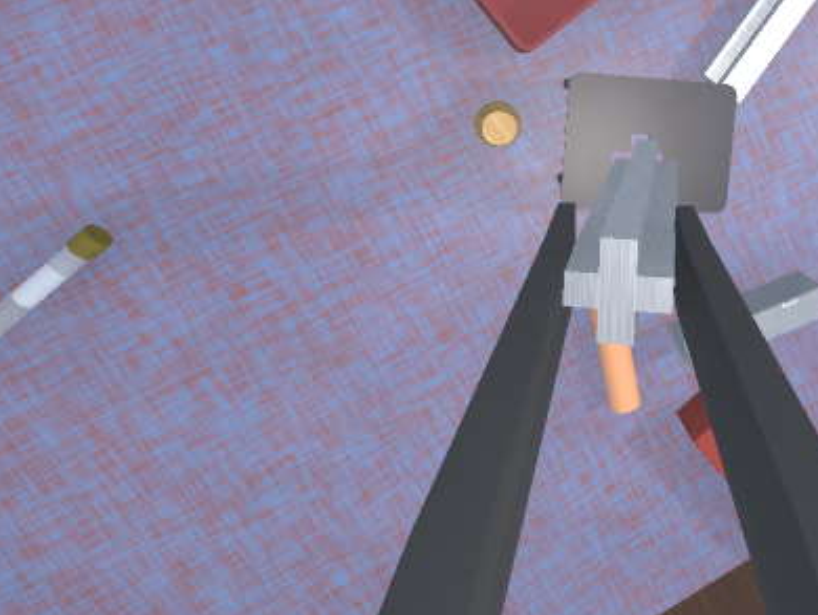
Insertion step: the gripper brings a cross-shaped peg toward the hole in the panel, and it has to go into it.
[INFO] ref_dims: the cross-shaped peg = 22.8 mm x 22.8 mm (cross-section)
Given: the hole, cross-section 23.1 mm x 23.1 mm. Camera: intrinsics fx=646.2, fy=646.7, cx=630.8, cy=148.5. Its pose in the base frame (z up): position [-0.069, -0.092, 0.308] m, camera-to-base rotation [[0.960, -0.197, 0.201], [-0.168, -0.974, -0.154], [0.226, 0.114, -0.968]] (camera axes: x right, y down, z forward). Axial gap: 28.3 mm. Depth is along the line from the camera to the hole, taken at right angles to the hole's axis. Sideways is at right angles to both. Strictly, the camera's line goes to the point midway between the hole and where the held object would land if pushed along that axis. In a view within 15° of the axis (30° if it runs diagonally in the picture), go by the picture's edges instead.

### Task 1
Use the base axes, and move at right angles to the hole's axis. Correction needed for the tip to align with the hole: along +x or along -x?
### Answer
+x
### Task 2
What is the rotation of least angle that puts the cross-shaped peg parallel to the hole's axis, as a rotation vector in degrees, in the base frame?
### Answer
[-1, 18, 0]
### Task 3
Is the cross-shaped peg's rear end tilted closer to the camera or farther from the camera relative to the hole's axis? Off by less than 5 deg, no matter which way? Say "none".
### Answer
closer
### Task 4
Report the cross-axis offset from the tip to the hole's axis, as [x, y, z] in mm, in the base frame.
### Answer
[3.6, -1.7, 0.0]
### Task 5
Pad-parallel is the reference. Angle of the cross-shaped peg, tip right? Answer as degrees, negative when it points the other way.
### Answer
+7
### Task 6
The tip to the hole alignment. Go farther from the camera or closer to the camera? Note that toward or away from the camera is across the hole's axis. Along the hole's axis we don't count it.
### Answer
farther
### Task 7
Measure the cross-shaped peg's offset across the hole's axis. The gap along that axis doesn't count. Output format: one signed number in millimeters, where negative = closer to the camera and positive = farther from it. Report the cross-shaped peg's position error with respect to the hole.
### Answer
-3.9
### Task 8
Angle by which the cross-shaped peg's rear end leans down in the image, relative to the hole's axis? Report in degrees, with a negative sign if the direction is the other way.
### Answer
+12
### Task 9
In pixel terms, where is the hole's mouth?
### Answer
[638, 161]
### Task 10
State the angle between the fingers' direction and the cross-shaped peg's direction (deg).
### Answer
14 deg
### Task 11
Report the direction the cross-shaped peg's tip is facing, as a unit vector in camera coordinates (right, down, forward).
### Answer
[0.07, -0.19, 0.98]
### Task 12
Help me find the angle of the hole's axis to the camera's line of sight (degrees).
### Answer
16 deg
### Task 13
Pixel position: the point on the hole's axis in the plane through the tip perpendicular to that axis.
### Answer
[656, 171]
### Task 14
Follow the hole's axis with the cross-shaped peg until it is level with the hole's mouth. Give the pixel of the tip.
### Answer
[629, 159]
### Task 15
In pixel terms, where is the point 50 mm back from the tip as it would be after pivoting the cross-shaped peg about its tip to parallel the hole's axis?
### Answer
[687, 193]
